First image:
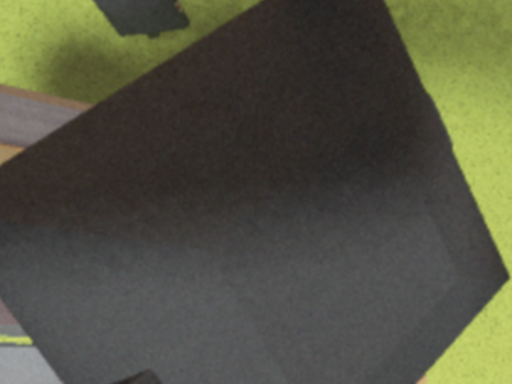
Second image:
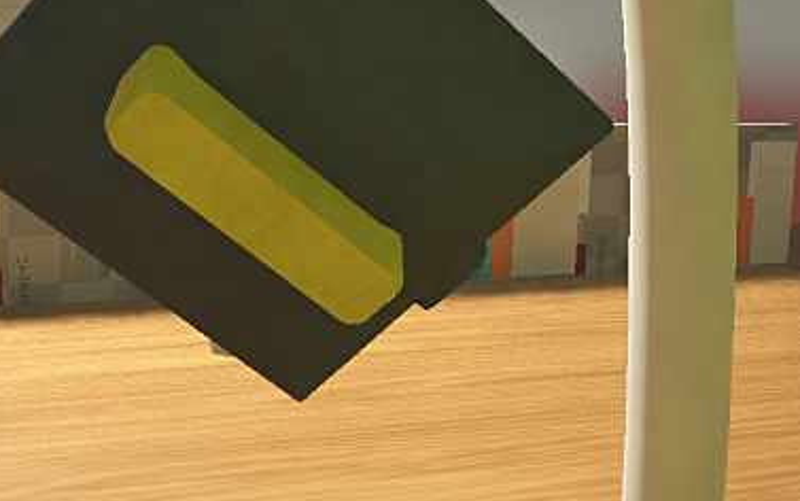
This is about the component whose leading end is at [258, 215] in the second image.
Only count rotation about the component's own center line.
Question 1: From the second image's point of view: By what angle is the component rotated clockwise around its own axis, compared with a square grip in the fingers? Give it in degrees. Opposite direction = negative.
32

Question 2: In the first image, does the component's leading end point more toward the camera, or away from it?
away

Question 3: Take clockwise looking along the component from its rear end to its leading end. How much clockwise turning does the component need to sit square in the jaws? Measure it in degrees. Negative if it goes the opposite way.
32

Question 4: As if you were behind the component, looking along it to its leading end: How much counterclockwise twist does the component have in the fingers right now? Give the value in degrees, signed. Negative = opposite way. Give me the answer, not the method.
32

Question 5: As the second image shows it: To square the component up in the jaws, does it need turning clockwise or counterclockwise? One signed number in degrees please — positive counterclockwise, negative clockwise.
32
